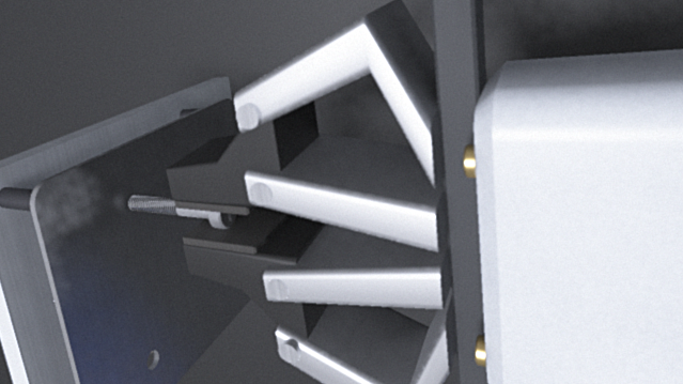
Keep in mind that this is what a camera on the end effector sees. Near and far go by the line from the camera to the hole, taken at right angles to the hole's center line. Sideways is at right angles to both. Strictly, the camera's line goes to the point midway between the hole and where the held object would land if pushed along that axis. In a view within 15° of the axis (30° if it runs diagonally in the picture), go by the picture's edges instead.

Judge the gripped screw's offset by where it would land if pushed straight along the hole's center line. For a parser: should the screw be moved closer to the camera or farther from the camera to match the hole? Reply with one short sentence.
It should be moved farther from the camera.
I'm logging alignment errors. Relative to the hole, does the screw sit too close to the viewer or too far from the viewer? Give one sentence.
It sits too close to the viewer.
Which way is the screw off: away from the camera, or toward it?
toward
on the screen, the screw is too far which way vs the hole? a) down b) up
b
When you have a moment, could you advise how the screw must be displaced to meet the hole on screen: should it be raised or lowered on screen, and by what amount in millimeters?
Lowered, 37.3 mm
